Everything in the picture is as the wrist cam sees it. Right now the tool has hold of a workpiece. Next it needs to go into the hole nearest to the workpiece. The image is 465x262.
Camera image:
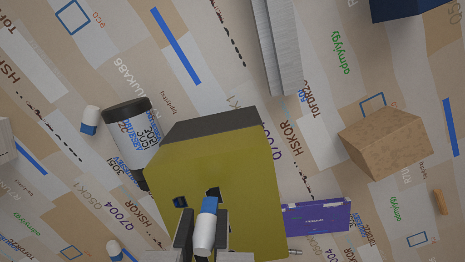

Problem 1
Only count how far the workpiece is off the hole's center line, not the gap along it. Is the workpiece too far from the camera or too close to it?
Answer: Too close to the camera, by 4.0 mm.
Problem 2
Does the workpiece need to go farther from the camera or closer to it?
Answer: Farther from the camera, by 4.0 mm.
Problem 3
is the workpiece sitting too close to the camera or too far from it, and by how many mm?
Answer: too close to the camera, 4.0 mm
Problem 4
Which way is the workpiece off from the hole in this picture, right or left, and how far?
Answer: Left, 1.4 mm
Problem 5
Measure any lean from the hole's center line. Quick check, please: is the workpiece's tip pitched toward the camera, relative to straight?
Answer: Yes
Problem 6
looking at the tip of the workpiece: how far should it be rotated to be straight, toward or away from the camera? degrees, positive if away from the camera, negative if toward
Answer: +18.5°
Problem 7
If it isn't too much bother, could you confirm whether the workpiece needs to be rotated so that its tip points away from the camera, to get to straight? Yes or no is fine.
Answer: Yes
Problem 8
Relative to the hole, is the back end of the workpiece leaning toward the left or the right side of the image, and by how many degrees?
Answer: Toward the left side, 2.3 degrees
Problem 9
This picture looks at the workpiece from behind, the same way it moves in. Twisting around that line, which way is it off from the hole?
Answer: Clockwise.
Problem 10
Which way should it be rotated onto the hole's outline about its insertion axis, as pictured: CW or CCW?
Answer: CCW
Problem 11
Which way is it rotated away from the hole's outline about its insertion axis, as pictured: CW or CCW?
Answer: CW
